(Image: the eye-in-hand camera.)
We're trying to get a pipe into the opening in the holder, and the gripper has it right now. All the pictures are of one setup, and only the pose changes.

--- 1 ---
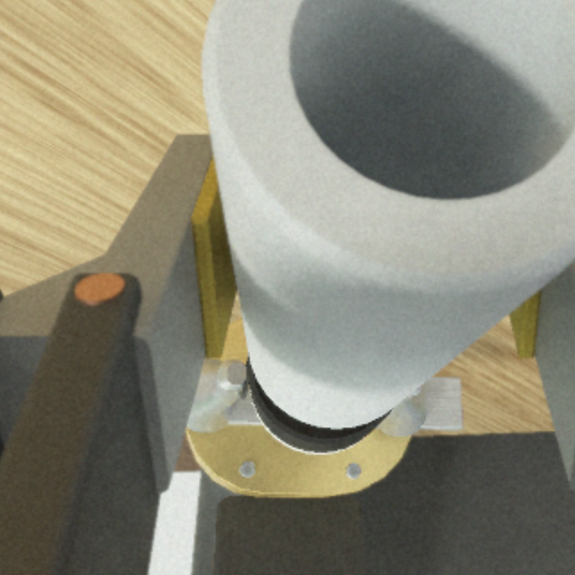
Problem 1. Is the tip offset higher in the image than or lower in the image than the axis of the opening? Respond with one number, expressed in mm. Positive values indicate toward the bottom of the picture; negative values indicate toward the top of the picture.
3
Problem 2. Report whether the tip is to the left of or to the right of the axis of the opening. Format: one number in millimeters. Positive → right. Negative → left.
-1

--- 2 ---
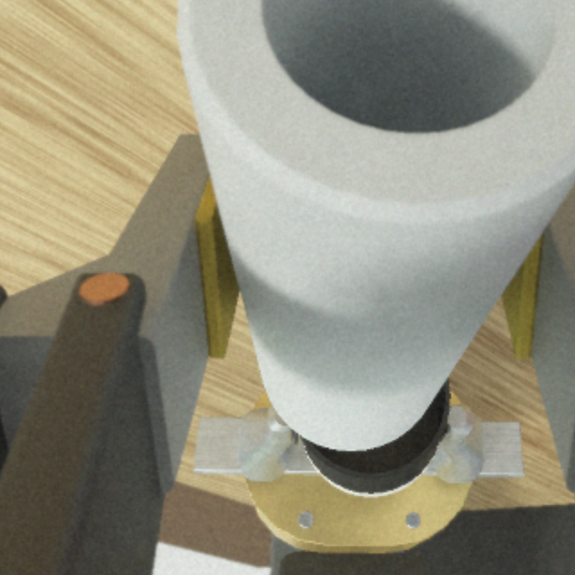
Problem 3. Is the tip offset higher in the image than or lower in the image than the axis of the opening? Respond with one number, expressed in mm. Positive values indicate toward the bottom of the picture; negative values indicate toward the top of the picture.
4
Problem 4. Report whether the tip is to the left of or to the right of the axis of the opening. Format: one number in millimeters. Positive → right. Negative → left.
-4

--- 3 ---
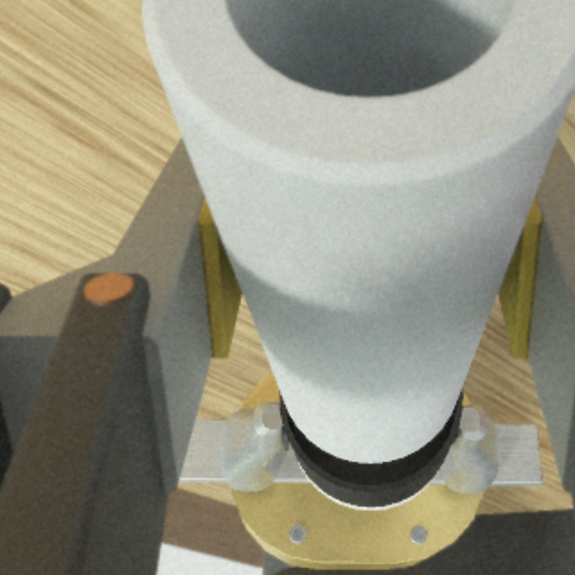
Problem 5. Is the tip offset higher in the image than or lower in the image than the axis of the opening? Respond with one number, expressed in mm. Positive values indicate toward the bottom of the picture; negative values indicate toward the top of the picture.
0
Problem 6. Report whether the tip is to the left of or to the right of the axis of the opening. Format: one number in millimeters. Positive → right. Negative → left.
0

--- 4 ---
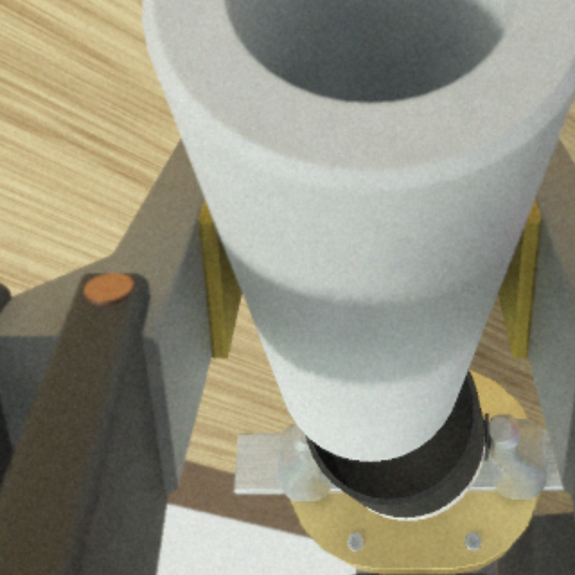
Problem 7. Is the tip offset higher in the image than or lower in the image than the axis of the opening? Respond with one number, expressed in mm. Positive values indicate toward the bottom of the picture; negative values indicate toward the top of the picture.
-2
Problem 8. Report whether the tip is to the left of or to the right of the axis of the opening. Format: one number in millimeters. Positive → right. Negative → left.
0

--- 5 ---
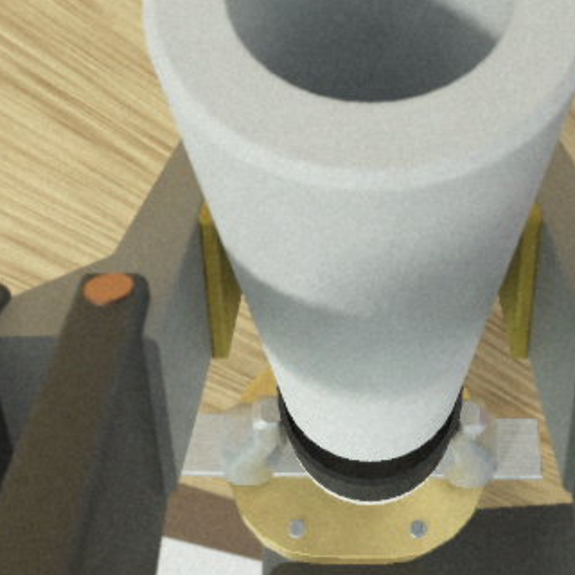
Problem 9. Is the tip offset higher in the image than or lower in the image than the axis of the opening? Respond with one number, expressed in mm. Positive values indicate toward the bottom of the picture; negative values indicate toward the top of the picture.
0
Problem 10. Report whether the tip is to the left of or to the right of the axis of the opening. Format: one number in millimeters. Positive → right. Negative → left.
0

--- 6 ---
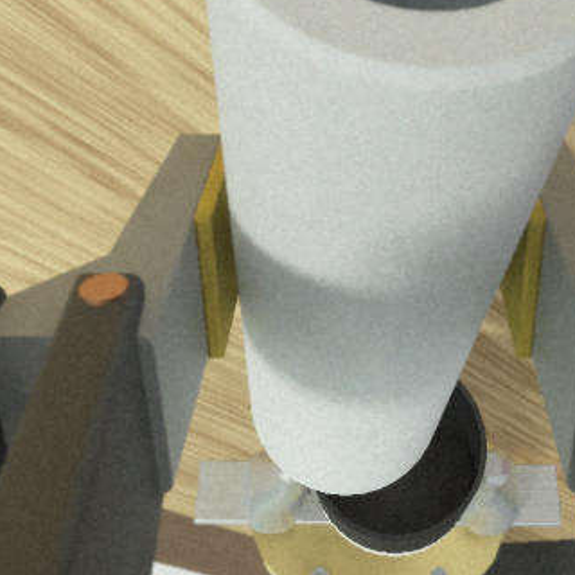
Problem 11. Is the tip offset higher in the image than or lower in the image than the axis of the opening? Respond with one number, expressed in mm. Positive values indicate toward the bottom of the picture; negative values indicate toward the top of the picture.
-2
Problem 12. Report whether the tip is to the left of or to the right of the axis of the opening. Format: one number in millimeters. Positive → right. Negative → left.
-10

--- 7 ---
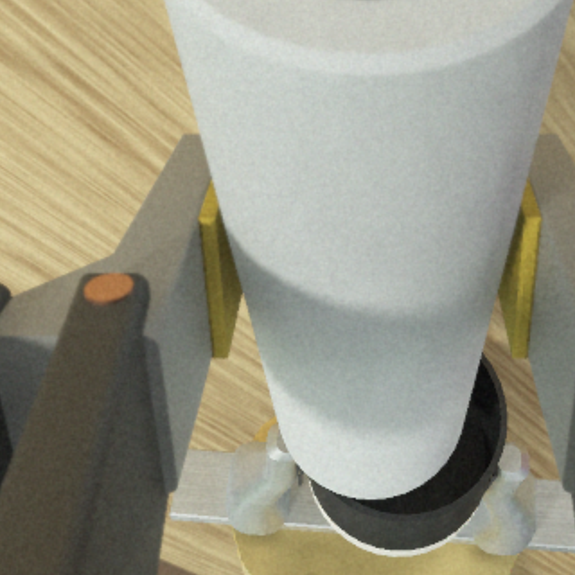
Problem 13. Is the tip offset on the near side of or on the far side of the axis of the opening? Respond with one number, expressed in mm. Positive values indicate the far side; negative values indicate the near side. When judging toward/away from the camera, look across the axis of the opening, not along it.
1
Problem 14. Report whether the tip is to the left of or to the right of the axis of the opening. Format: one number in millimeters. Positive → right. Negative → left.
-6

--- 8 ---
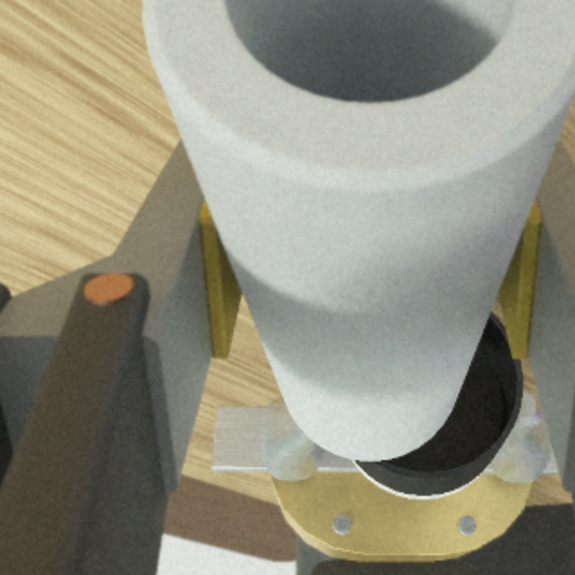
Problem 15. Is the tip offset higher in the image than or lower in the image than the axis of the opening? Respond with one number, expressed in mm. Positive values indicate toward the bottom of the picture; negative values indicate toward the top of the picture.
0
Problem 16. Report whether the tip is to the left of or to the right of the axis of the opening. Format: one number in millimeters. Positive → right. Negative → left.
-12
